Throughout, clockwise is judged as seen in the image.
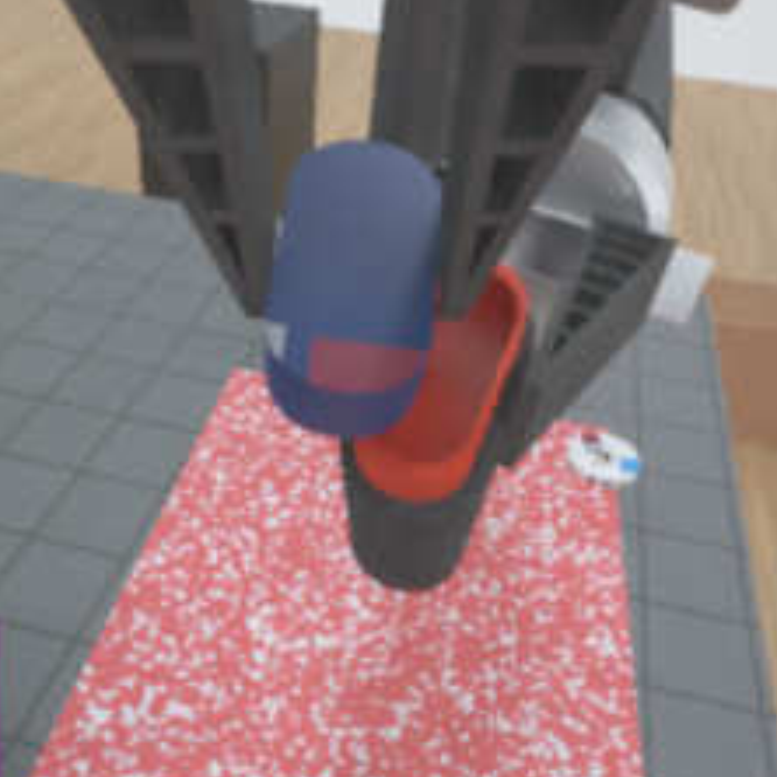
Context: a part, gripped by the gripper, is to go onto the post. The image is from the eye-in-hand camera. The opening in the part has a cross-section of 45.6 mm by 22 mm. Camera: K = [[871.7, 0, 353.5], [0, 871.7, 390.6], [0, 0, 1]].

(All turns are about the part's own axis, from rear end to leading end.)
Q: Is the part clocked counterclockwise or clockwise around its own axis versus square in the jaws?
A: clockwise
